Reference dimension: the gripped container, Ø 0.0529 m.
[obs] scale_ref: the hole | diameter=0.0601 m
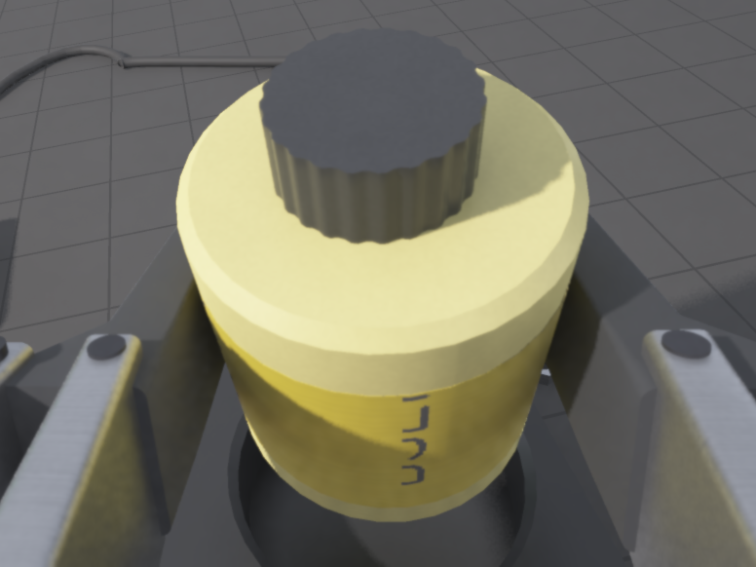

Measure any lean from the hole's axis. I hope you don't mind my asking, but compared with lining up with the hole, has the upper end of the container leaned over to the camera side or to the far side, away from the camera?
Camera side
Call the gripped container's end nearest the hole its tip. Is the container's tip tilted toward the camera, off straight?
No.
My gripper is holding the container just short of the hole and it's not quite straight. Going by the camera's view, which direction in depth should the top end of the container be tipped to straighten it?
Away from the camera
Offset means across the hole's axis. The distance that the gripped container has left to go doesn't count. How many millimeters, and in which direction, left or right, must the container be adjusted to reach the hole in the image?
1 mm, left
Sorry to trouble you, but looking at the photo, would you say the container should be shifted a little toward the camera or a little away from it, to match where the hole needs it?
toward
